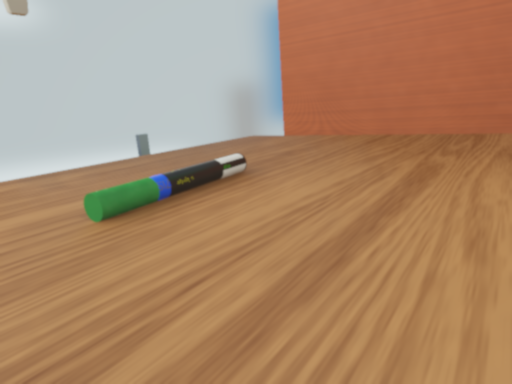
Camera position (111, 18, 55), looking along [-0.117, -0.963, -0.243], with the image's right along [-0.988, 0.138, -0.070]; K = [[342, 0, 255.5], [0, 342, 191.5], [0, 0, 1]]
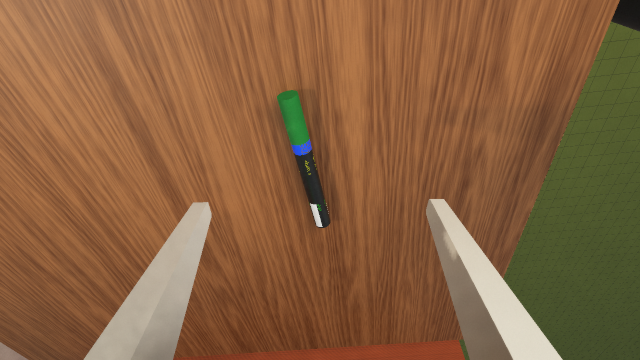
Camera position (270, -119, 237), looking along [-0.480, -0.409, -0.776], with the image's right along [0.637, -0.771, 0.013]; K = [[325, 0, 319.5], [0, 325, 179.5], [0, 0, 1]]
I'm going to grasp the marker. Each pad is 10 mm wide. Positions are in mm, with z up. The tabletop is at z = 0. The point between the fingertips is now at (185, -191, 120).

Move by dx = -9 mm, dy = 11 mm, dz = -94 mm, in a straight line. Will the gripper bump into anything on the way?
No

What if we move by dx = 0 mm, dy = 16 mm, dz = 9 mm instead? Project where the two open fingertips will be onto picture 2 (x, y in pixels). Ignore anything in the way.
(174, 205) and (410, 202)

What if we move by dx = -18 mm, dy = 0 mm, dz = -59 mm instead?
(219, 160) and (382, 158)

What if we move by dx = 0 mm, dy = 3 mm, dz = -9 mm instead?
(209, 193) and (419, 190)

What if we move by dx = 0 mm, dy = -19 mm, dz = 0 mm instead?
(242, 224) and (450, 221)

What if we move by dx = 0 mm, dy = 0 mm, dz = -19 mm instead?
(218, 184) and (418, 181)

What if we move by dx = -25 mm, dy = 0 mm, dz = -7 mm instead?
(191, 224) and (388, 221)

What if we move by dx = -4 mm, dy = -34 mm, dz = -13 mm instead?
(265, 223) and (453, 220)

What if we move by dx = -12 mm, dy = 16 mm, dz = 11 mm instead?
(159, 224) and (390, 220)
